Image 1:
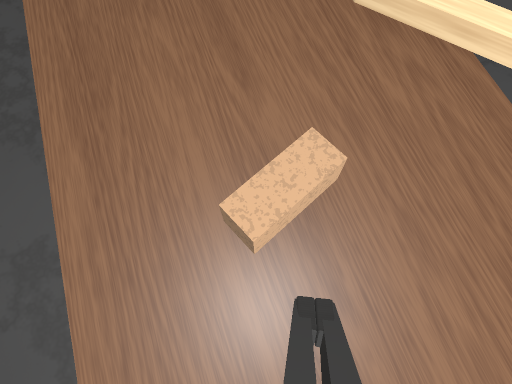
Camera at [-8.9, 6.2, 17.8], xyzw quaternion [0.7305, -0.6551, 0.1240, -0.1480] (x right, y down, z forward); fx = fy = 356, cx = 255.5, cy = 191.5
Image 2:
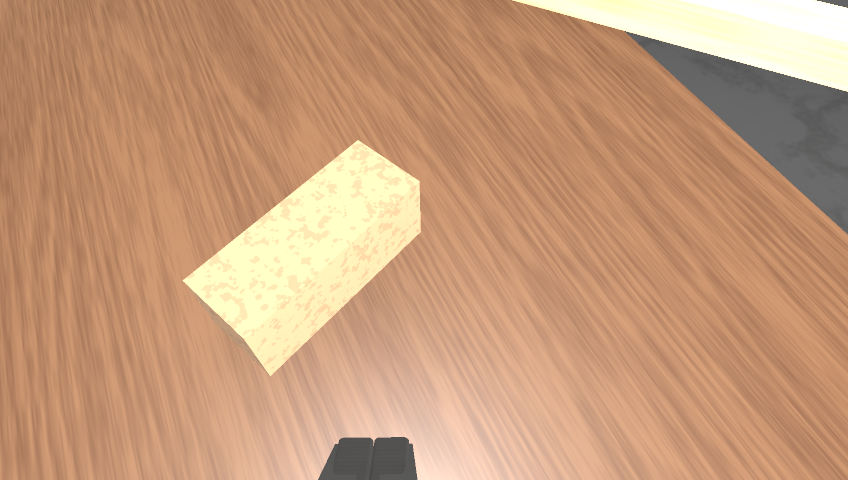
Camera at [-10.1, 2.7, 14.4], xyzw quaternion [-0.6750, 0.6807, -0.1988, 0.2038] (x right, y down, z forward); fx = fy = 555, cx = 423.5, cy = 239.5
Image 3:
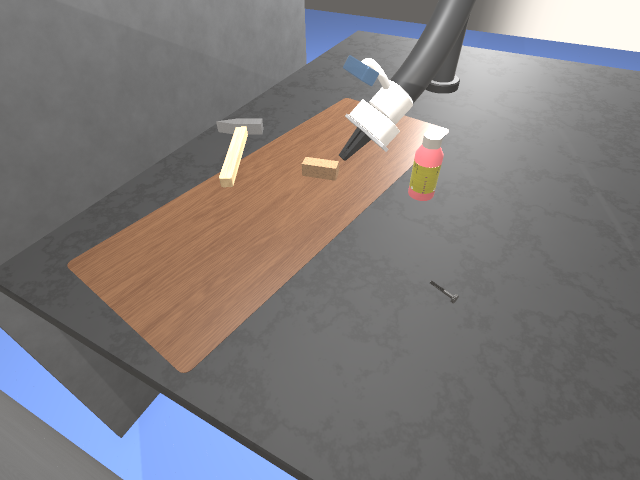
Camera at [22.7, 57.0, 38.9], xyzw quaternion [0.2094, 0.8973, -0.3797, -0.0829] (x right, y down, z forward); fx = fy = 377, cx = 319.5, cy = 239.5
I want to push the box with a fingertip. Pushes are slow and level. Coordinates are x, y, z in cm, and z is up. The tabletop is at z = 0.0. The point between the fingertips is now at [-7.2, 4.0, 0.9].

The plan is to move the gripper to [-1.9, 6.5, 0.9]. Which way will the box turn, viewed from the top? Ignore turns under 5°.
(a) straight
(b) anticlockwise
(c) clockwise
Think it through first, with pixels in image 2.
The push goes from [374, 453] to [295, 257].
In image 2, it goes mostly up.
The center of mass is at [316, 253]. Projected to the push's height, it's at [318, 260].
The push's line passes left of the center of mass.
Pushing up, left of the center of mass, turns it clockwise.
Answer: c
